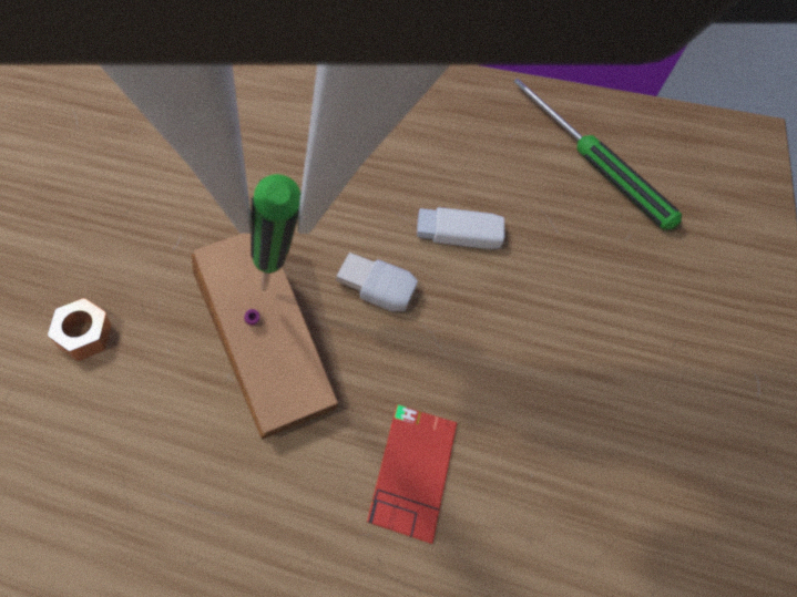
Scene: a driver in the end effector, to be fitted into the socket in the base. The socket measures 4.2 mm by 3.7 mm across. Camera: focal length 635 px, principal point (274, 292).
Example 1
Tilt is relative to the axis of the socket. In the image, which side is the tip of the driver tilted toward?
Right

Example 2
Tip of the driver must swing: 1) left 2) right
1

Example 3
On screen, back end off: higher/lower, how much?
Lower, 2.6°

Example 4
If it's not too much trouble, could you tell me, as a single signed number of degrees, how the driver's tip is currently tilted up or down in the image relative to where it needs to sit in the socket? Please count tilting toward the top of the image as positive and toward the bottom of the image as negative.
+2.6°

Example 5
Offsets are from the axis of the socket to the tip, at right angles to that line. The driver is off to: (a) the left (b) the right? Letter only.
b

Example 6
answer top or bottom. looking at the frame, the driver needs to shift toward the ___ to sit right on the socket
bottom
